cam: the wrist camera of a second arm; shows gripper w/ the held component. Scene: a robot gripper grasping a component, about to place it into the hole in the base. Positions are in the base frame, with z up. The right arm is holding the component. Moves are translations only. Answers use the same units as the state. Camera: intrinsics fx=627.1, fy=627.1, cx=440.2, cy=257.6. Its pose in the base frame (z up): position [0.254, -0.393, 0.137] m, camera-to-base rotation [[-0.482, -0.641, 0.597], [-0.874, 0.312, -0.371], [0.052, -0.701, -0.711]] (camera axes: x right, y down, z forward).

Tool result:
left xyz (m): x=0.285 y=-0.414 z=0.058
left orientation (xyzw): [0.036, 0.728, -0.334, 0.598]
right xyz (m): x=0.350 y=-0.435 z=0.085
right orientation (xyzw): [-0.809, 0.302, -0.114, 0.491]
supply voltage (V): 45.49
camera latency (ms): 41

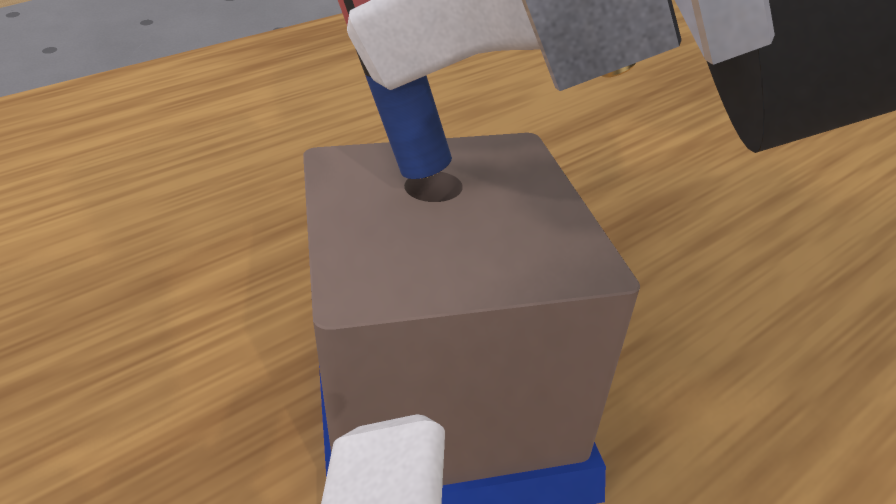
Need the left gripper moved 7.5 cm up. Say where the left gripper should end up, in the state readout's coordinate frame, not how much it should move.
x=0.285 y=-0.414 z=0.133
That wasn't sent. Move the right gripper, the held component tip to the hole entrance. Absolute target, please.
x=0.352 y=-0.438 z=0.078
